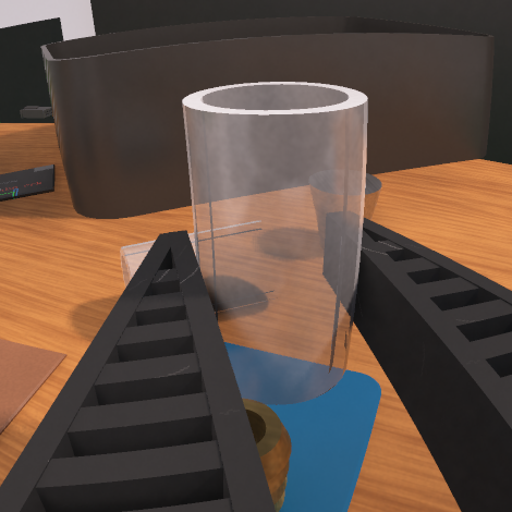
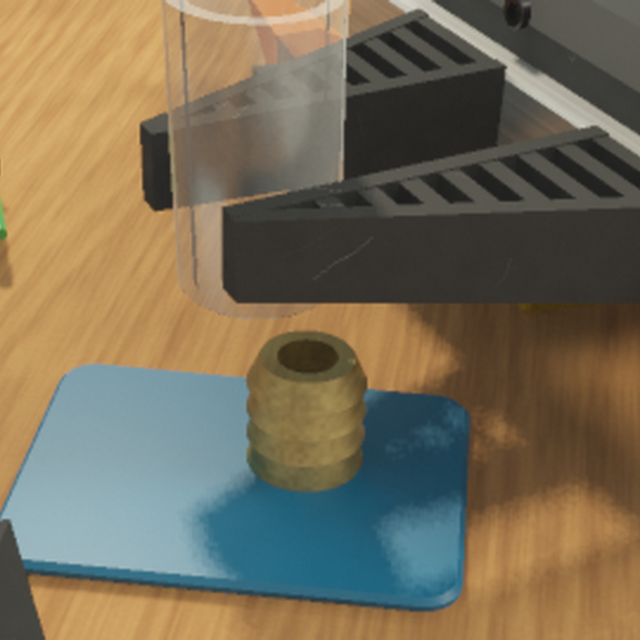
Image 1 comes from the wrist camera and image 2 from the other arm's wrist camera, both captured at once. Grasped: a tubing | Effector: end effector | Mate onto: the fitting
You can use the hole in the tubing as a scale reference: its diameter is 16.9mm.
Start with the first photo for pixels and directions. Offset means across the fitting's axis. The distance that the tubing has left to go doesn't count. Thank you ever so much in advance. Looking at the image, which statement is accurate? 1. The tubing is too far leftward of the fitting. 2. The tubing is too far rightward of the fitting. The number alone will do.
2
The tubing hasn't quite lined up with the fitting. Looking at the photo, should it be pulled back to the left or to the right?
It should be pulled back to the left.
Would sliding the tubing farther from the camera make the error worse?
Yes
